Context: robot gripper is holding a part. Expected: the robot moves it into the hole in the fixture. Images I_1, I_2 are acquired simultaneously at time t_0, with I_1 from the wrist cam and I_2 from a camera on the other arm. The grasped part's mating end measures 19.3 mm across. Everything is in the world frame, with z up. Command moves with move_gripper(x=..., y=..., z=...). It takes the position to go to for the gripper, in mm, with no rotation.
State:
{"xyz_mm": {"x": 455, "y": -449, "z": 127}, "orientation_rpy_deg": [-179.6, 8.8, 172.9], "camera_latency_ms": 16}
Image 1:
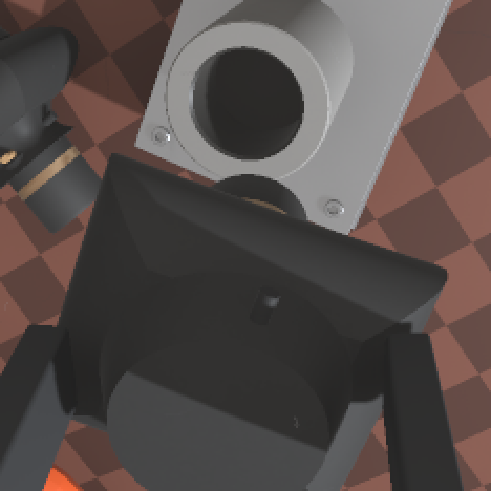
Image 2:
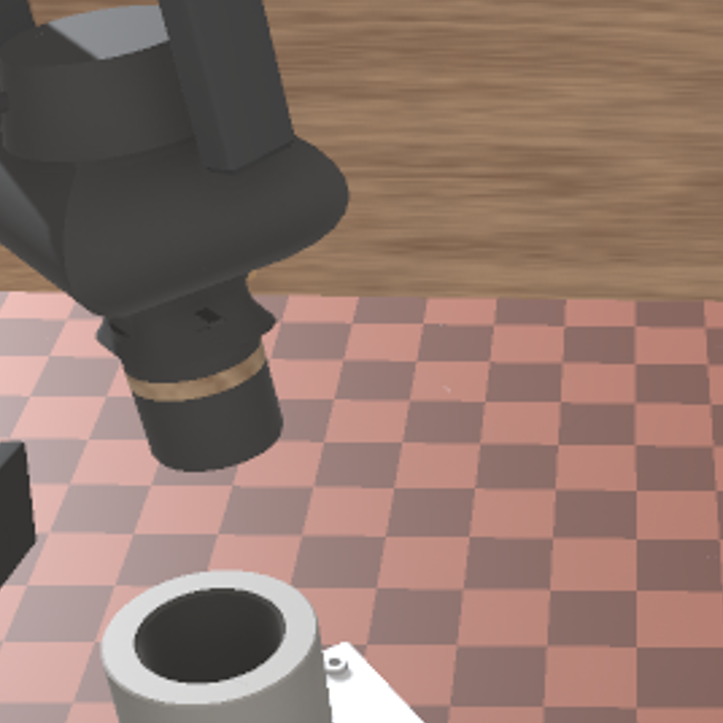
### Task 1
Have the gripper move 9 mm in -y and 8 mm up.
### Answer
move_gripper(x=455, y=-458, z=135)
